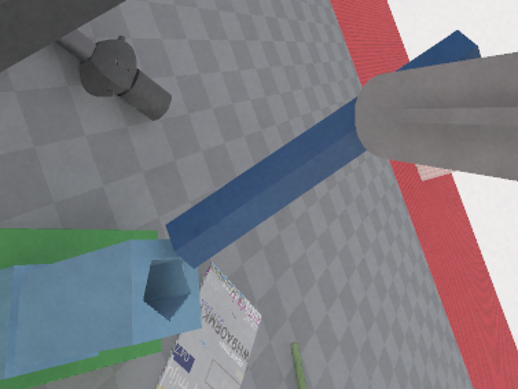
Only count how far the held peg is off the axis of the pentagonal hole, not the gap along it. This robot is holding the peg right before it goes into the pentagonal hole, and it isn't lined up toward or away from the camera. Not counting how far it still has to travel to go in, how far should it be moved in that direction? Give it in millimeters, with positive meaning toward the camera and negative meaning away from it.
+3 mm
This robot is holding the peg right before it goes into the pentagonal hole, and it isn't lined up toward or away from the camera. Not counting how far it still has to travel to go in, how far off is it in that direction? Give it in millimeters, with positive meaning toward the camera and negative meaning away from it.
-3 mm
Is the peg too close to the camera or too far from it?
Too far
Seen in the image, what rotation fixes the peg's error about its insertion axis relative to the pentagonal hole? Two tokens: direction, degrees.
clockwise 5.8
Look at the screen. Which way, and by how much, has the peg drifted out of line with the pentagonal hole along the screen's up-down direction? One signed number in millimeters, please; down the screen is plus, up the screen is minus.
-8 mm
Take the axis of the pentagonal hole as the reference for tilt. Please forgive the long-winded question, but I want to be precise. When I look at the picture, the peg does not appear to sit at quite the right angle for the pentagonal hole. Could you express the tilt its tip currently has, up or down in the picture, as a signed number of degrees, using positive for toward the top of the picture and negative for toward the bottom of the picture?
-19.8°
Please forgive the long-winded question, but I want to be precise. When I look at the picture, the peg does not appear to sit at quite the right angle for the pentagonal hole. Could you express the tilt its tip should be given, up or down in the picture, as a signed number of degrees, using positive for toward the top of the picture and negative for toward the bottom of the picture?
+19.8°
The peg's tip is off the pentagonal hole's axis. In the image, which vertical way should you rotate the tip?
Up
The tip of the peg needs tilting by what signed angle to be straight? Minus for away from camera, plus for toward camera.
-23.0°
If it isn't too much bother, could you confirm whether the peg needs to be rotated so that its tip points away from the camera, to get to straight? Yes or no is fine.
Yes
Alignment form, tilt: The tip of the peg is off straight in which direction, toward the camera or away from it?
The tip is off straight by 23.0° toward the camera.
